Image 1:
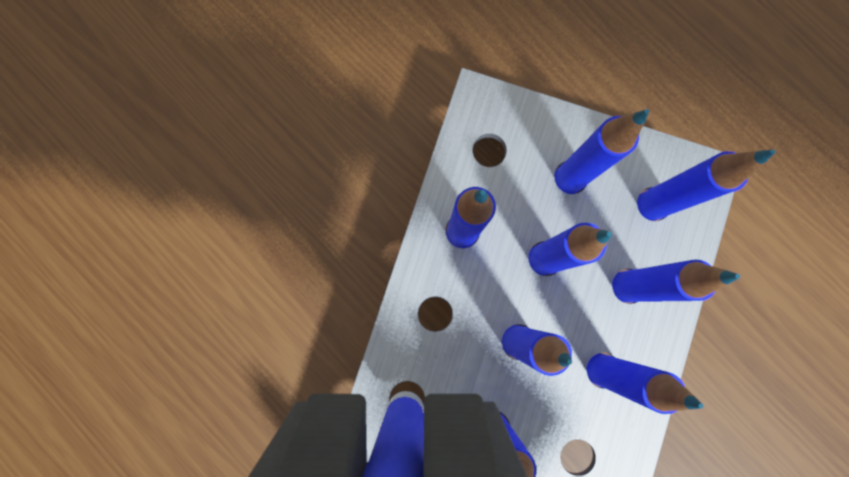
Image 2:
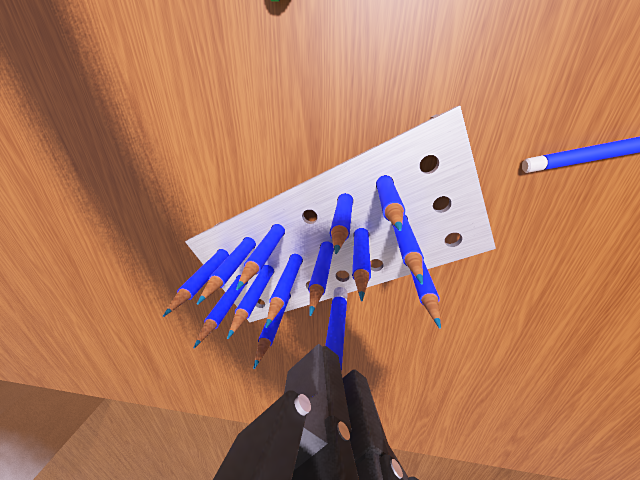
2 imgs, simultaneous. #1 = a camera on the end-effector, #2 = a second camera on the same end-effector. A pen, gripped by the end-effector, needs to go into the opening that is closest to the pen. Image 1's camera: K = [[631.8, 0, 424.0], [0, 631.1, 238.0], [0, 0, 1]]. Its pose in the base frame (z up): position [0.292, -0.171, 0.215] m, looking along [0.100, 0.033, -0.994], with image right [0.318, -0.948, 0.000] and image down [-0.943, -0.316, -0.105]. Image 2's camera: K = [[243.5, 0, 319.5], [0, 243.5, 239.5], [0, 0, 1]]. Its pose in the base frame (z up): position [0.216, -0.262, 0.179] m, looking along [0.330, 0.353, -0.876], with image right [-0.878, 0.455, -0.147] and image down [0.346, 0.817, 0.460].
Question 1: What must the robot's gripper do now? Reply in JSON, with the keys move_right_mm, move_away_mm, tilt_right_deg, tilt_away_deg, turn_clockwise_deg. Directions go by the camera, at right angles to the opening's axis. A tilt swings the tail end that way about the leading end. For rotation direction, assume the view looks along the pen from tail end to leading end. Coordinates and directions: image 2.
{"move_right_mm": 0.1, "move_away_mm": 0.1, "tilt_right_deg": 0, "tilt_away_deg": 0, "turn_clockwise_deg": 0}
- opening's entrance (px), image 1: (407, 399)
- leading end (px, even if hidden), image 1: (405, 409)
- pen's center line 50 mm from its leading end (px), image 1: (397, 457)
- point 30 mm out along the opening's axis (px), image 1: (403, 419)
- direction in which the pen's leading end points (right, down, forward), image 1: [0.00, 0.11, 0.99]
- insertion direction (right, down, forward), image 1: [0.00, 0.11, 0.99]
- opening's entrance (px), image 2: (342, 276)
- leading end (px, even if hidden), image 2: (340, 291)
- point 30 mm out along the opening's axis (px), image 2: (339, 306)
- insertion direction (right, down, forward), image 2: [0.15, -0.46, 0.88]
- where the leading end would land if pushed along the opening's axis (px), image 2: (342, 276)
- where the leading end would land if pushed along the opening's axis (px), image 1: (407, 399)
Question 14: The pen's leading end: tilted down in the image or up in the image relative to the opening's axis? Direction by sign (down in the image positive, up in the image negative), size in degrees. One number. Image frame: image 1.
0
